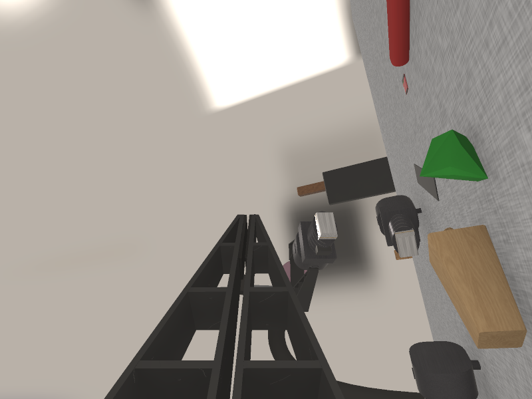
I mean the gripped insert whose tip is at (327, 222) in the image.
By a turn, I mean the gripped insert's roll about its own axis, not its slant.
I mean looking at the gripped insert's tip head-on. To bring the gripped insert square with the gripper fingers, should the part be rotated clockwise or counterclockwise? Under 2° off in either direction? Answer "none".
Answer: clockwise
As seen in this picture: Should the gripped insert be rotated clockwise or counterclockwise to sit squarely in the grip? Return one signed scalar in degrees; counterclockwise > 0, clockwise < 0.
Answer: -4
